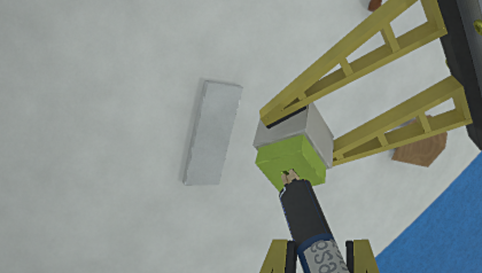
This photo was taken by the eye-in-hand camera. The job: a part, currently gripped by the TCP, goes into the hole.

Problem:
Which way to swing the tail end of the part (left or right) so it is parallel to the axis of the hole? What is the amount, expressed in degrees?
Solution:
Left, 18 degrees

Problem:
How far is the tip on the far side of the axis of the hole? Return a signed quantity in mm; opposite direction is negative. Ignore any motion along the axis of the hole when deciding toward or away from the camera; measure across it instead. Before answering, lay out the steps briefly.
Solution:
Tip at (289, 175), hole at (290, 174)
Gap along the axis ≈ 11.5 mm
Pushed straight in, it lands at (294, 146)
Its miss has a component of 28.6 px towards the camera
Scale that way ≈ 2.2 px/mm
Offset = 28.6 / 2.2 = 13.0 mm
Final answer: -13.0

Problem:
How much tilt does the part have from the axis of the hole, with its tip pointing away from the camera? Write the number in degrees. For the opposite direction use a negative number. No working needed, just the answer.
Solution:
12

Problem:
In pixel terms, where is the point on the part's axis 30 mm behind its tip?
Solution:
(321, 261)

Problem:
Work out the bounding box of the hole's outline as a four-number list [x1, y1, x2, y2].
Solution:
[282, 169, 298, 179]

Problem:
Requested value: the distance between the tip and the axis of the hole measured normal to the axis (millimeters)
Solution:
13.0 mm
